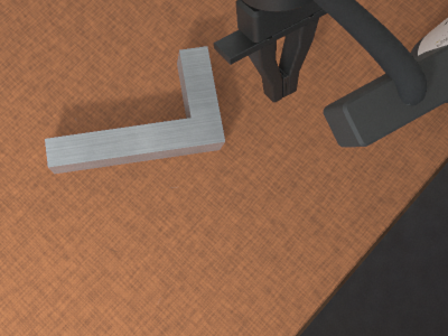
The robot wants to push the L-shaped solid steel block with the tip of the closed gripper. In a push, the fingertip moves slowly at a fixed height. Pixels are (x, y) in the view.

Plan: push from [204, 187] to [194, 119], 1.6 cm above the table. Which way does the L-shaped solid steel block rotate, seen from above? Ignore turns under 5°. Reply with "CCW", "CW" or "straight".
CCW
